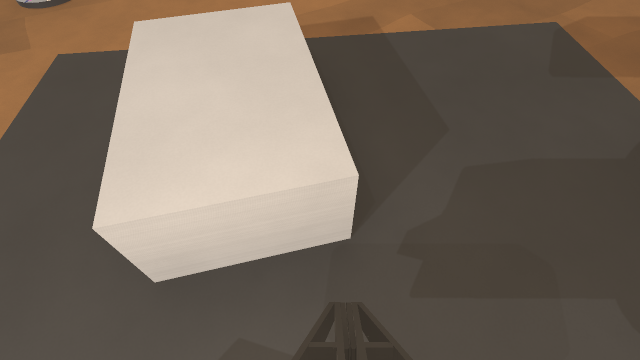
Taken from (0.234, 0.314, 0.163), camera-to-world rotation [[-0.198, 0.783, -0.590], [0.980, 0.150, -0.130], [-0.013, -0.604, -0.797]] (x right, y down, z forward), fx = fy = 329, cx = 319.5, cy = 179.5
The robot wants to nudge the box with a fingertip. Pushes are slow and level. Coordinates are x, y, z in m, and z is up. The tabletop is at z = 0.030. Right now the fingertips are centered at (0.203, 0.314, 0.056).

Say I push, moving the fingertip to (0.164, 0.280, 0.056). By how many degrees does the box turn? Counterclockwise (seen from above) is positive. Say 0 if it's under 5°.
0

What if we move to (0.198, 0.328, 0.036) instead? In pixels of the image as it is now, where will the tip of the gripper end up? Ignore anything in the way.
(381, 318)

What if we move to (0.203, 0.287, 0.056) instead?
(261, 293)

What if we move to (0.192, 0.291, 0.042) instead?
(285, 279)

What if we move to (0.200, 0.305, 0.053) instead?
(319, 298)
